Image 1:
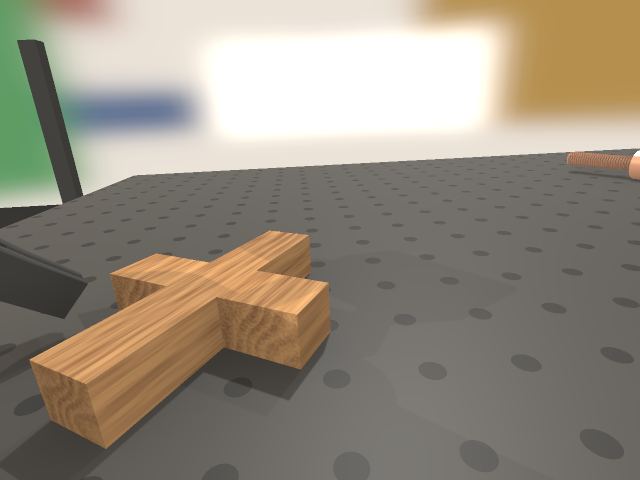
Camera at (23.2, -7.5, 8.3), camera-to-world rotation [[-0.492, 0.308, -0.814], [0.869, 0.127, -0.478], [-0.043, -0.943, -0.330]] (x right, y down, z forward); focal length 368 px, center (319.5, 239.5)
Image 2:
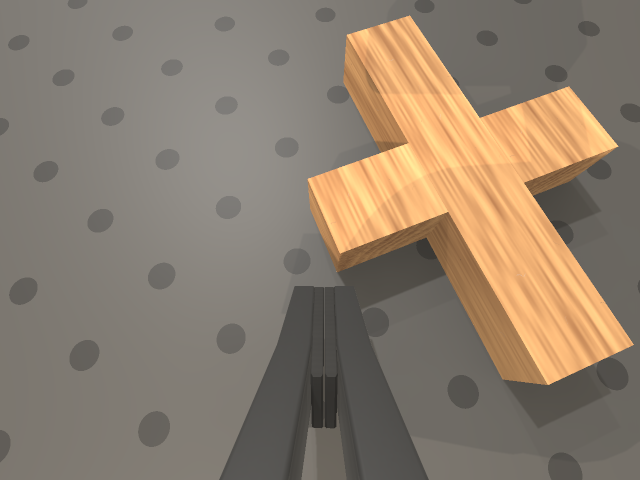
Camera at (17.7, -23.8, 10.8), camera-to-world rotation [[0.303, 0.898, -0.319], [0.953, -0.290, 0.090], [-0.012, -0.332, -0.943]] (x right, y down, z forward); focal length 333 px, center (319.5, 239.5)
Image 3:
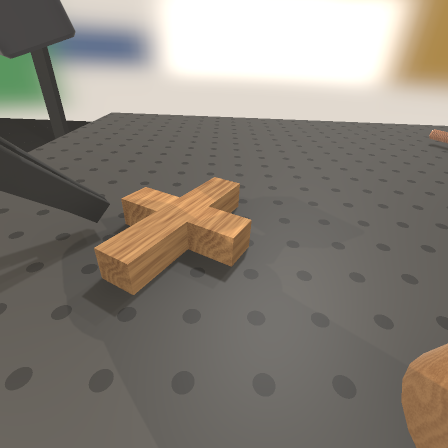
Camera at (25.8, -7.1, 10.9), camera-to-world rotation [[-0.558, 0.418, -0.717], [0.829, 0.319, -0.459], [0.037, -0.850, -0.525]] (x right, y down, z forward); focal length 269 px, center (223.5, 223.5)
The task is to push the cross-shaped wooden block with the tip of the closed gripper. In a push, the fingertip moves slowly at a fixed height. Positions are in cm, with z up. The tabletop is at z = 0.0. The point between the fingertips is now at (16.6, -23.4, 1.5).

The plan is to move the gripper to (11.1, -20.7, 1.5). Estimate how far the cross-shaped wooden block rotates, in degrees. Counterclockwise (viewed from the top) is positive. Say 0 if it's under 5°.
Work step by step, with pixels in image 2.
The push goes from (324, 310) to (350, 128).
In image 2, it goes mostly up.
The center of mass is at (451, 180). Projected to the push's height, it's at (457, 173).
The push's line passes left of the center of mass.
Pushing up, left of the center of mass, turns it clockwise.
Answer: -42

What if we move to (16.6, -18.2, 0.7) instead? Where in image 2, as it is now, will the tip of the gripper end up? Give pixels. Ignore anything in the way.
(482, 262)

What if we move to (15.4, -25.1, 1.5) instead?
(252, 289)
